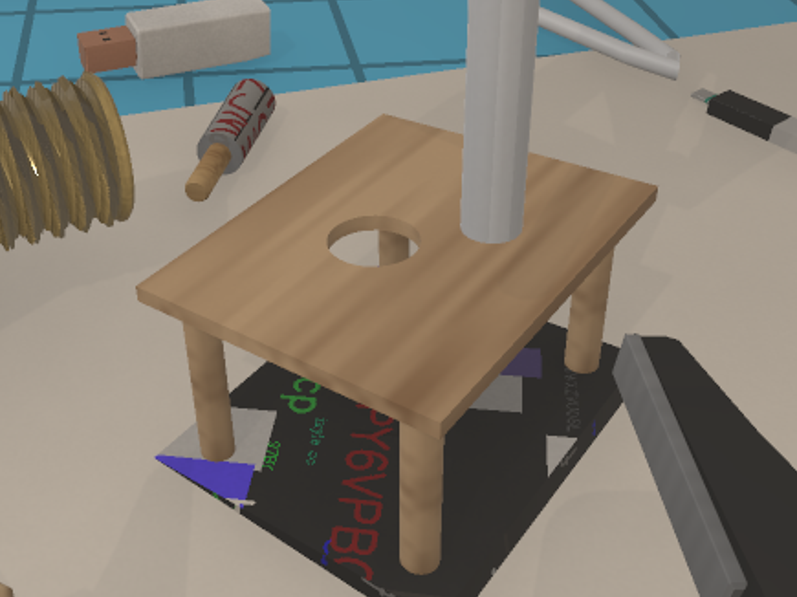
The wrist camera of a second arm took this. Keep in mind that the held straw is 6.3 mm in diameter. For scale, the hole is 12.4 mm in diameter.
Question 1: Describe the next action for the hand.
Shift the held straw 13.4 mm left and 22.5 mm away from the camera. Then guide it straight in.
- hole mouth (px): [373, 240]
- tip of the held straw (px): [491, 226]
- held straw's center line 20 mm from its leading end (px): [501, 45]
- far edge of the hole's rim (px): [375, 215]
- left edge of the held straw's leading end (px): [460, 226]
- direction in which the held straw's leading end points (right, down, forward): [0.09, 0.83, 0.55]
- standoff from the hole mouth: 16.5 mm
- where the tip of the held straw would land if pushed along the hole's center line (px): [484, 351]
